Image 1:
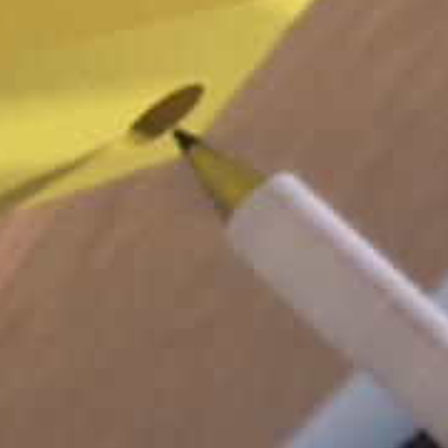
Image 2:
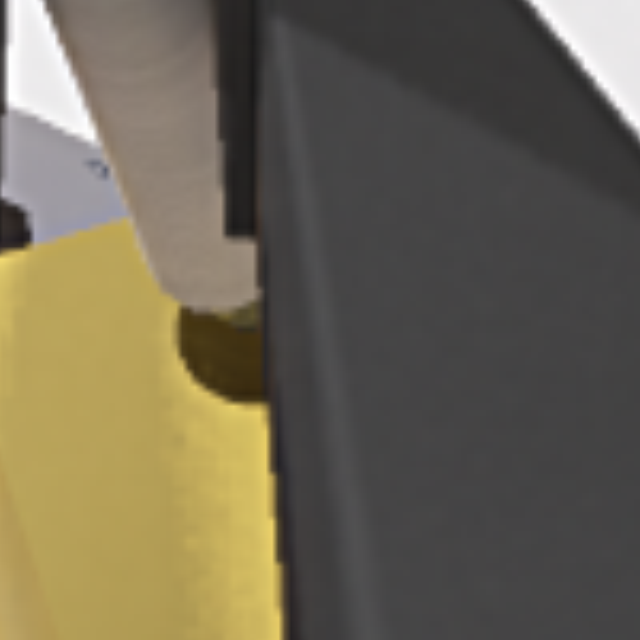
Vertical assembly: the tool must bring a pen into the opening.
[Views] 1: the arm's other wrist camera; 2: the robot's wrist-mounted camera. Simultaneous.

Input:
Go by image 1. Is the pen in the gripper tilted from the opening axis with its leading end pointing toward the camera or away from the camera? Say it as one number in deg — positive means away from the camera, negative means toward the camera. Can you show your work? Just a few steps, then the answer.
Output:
If it were straight, the pen would be seen about 73° from end-on
It's seen about 64° from end-on
Its rear end leans 73 - 64 = 9° toward the camera, so its leading end points away from the camera
So: 9

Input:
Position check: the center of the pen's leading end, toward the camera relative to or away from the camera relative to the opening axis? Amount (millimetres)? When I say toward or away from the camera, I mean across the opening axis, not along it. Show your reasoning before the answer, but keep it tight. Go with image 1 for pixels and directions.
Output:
Image 1: leading end at (175,131), opening at (163,116)
Image 2: leading end at (249,327), opening at (253,334)
Let g be the gap along the axis, d the offset away from image 1's camera, and s the offset to the right in image 1
s ≈ 0.0 mm
In image 1 it looks 2.1 mm out along the axis: 0.95 g + 0.31 d = 2.1
In image 2 it looks 0.4 mm out along the axis: 0.5 g + 0.83 d + 0.25 s = 0.4
Solving: g = 2.6 mm, d = -1.1 mm
So: Toward, 1.1 mm

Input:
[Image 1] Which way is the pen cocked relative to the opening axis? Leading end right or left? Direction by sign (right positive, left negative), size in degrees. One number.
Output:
-8
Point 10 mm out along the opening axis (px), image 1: (217,184)
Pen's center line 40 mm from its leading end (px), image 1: (430,368)
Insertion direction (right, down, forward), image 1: [-0.64, -0.75, 0.17]
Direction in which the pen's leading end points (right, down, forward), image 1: [-0.73, -0.62, 0.29]
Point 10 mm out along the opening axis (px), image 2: (256,259)
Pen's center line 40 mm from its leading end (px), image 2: (151,52)
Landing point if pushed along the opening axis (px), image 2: (248,345)
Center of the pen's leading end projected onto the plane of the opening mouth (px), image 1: (161,114)
